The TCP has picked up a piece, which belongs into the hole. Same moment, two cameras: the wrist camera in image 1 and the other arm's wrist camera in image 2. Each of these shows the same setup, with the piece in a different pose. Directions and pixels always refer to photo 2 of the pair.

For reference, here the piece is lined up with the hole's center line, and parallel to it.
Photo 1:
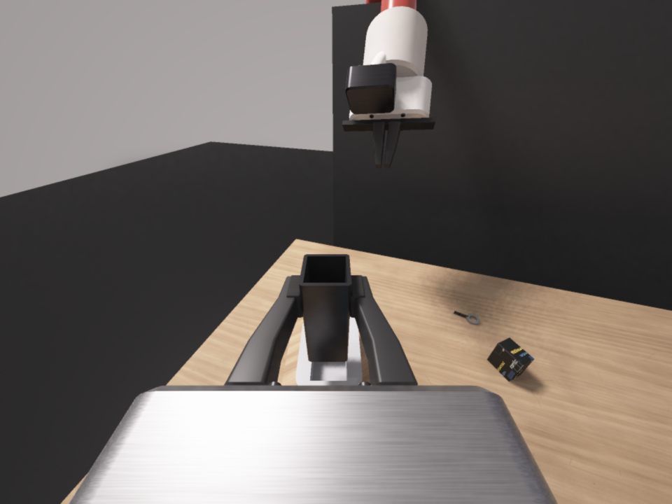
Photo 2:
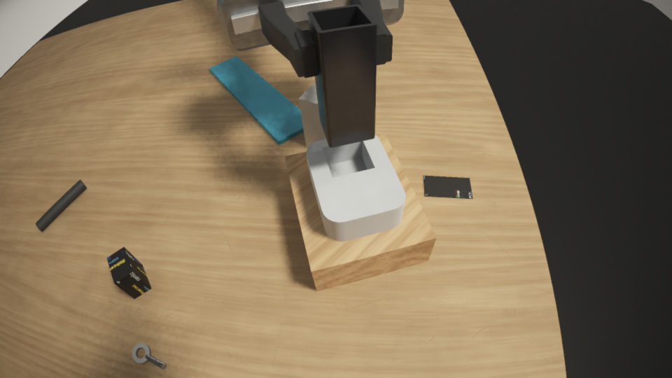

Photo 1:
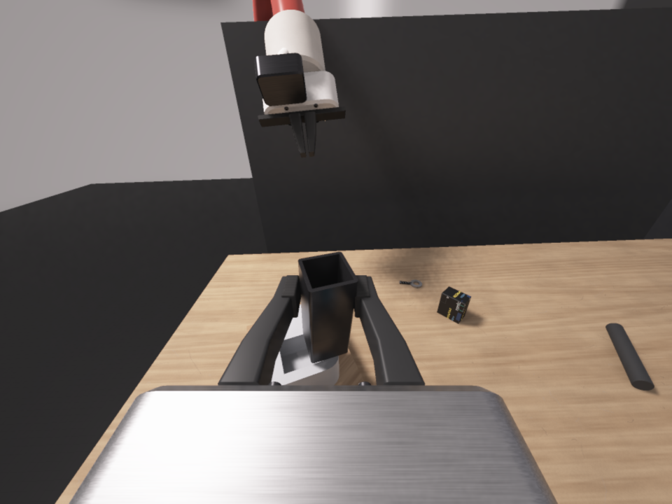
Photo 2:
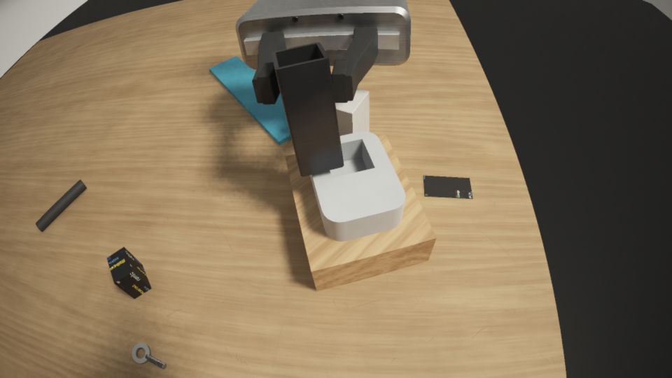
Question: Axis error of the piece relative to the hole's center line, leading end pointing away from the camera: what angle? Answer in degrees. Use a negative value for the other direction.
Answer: -7.8

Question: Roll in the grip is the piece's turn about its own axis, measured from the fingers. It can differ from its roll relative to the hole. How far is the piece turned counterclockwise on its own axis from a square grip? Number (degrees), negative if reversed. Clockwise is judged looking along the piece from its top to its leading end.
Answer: 19.4

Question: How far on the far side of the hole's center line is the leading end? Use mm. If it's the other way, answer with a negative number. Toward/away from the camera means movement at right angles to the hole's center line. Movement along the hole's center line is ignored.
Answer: -2.3

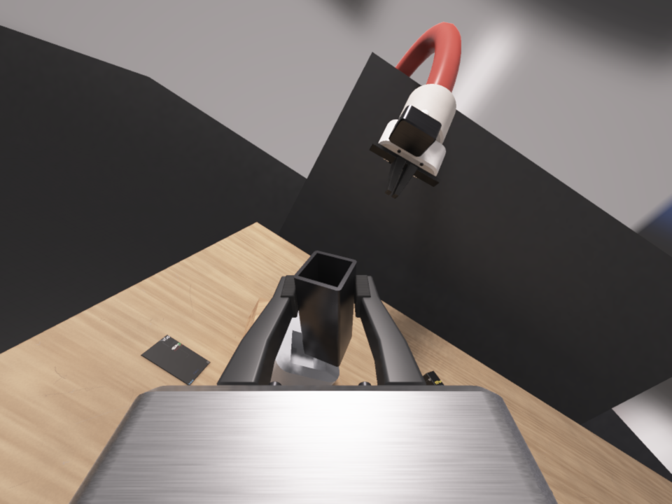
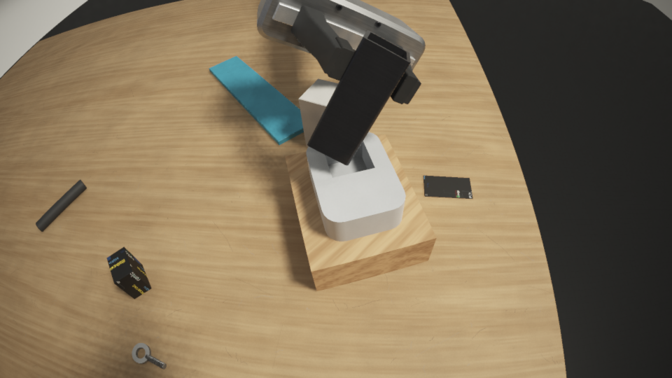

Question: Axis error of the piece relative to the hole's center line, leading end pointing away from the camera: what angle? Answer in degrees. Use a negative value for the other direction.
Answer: -11.8

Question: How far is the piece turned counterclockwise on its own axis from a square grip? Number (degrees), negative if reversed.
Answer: -22.9

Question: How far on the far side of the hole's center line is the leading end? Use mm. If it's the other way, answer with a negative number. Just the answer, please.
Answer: -1.3

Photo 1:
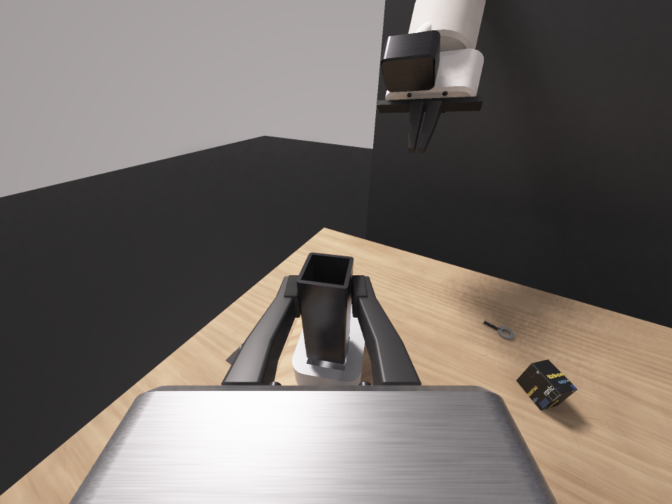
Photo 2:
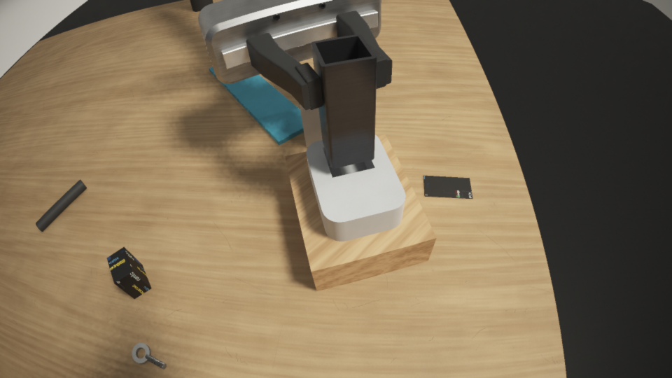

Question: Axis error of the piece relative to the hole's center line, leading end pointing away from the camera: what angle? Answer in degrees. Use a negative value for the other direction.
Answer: 0.0

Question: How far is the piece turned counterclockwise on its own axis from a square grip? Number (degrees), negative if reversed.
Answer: -10.7

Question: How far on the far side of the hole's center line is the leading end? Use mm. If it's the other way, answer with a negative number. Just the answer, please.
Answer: 0.0

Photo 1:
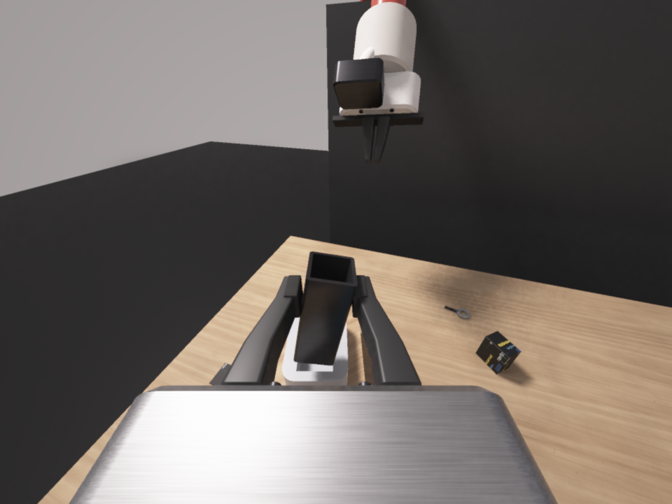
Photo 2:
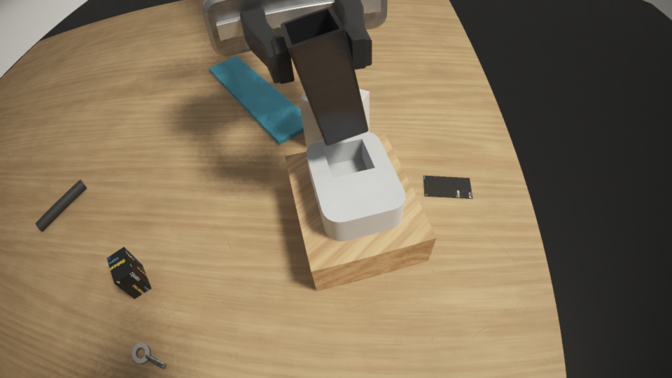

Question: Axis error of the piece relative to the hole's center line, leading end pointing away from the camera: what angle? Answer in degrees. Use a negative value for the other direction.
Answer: 5.5

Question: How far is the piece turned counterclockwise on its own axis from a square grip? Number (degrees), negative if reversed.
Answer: 0.3

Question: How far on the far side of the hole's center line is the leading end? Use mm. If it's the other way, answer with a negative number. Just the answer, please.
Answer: 8.0
